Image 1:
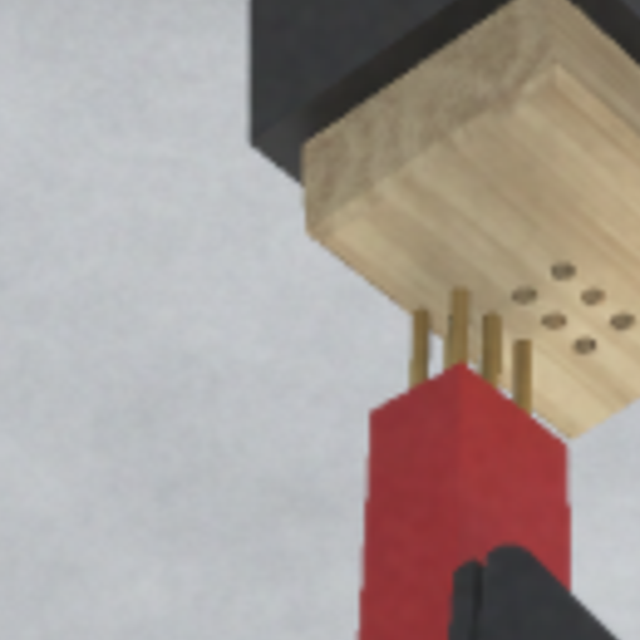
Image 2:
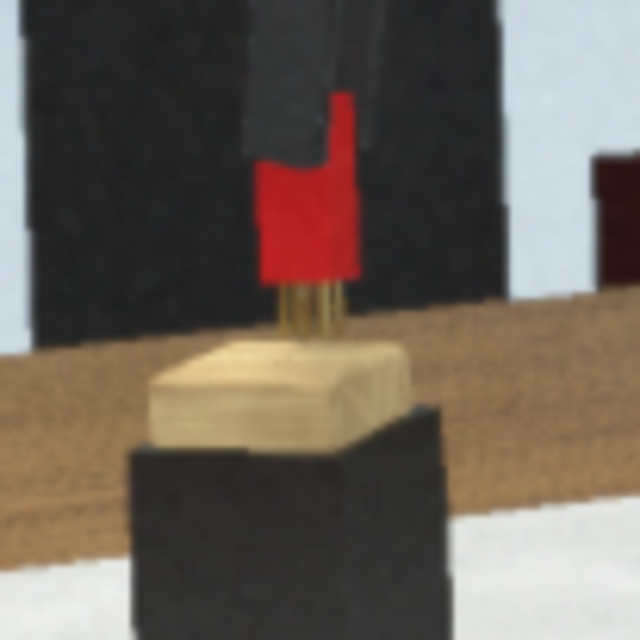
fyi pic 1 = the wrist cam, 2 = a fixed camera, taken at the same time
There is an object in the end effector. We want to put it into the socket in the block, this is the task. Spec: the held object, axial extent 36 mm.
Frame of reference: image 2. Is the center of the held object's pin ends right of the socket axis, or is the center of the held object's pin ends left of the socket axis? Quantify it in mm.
right, 7 mm

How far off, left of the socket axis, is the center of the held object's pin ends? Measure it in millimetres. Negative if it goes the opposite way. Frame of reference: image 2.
-7

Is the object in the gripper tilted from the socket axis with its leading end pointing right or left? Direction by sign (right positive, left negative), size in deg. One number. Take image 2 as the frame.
-3

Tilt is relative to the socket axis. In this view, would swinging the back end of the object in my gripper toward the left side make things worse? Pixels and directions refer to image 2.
No

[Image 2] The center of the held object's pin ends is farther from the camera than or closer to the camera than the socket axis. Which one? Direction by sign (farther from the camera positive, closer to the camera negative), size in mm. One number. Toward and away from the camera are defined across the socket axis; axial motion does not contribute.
2

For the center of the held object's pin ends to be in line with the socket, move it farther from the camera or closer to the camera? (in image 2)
closer

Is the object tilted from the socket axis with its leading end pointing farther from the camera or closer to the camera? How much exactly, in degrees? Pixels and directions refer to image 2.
closer, 5°

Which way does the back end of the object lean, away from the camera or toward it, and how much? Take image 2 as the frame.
Away from the camera, 5 degrees.

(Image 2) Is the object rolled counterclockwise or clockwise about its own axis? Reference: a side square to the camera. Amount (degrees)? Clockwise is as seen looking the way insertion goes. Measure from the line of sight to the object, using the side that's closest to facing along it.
Unclear from this view: probably between 68° clockwise and 18° clockwise. A closer look or another angle would help.

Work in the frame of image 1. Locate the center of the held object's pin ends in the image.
(472, 329)

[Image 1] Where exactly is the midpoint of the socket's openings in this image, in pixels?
(573, 310)

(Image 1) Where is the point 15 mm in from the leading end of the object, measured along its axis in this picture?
(469, 503)

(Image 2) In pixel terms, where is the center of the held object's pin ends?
(312, 338)

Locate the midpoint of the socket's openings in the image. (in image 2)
(265, 357)

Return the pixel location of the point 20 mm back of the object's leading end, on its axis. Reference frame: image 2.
(307, 200)

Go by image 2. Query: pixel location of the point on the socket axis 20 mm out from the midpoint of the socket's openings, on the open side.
(251, 220)

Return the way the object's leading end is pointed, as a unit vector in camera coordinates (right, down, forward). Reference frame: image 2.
[0.04, 1.00, 0.01]

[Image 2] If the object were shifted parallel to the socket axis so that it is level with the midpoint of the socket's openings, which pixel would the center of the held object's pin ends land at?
(313, 348)

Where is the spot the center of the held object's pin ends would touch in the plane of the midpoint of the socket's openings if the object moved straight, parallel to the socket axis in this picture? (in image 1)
(471, 314)
